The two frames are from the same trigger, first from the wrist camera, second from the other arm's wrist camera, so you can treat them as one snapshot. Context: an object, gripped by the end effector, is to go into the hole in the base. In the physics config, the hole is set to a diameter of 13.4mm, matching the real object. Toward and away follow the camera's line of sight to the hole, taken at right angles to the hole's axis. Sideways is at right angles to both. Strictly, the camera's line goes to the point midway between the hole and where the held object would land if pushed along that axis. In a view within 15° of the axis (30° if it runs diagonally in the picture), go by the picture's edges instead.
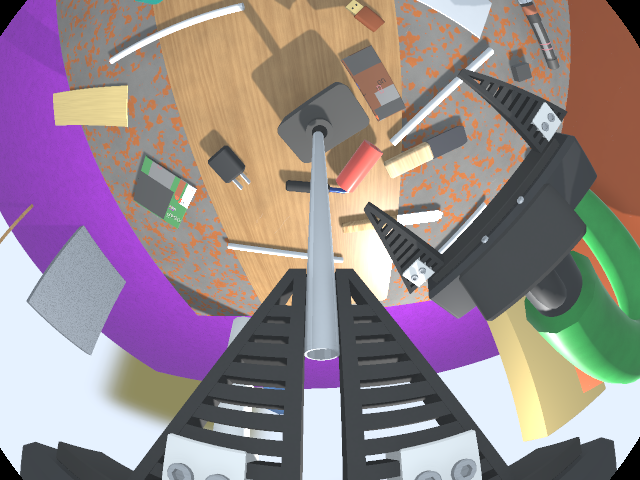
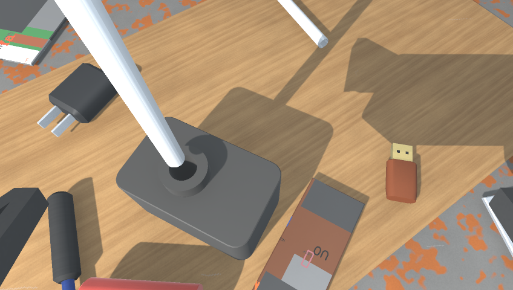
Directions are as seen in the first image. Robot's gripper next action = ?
It's lined up and straight, so guide it straight in.
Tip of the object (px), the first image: x=318, y=136
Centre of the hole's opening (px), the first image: x=319, y=132
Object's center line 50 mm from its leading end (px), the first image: x=318, y=157
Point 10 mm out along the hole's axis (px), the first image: x=319, y=135
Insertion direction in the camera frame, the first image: [0.00, -0.66, 0.75]
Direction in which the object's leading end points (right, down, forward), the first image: [0.00, -0.67, 0.74]
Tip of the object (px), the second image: x=175, y=158
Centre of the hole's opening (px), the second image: x=183, y=167
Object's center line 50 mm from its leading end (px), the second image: x=133, y=90
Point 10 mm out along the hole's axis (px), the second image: x=177, y=158
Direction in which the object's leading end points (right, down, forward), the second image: [0.02, 0.45, 0.89]
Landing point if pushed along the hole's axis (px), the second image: x=179, y=166
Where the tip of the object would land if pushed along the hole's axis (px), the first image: x=318, y=133
